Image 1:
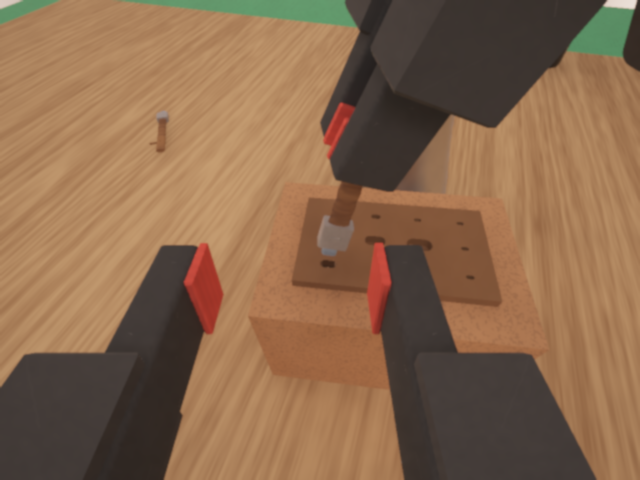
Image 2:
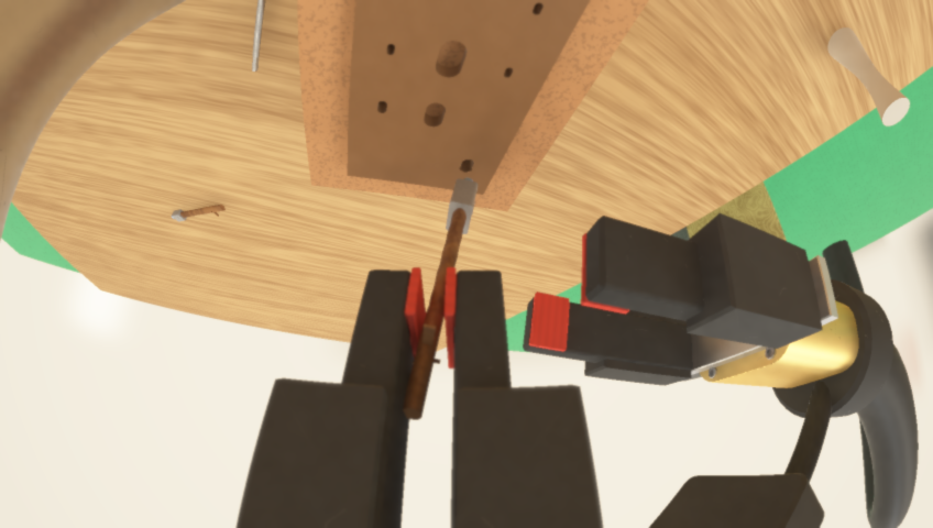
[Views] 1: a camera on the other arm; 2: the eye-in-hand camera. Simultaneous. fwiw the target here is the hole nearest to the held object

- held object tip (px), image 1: (328, 252)
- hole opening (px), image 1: (328, 263)
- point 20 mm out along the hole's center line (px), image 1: (328, 235)
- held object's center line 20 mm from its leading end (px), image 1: (341, 215)
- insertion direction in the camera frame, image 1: [0.01, 0.62, 0.78]
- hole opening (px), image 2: (467, 166)
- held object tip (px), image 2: (467, 185)
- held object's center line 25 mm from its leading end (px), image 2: (453, 239)
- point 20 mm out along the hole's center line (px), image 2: (467, 215)
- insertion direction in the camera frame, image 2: [0.00, -0.91, 0.42]
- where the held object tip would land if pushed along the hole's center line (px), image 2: (467, 166)
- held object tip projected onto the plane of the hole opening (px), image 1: (328, 263)
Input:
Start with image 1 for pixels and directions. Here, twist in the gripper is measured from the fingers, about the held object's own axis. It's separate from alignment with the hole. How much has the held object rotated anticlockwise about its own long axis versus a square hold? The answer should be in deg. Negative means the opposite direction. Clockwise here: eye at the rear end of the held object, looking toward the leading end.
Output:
-8
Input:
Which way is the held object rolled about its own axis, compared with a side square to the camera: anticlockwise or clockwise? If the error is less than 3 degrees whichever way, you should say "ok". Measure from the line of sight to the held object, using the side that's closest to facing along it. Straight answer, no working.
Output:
anticlockwise
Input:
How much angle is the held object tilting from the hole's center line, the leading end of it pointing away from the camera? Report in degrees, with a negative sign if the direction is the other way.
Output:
-12
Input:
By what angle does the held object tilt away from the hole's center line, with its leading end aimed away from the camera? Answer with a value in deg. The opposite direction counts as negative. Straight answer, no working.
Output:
-12
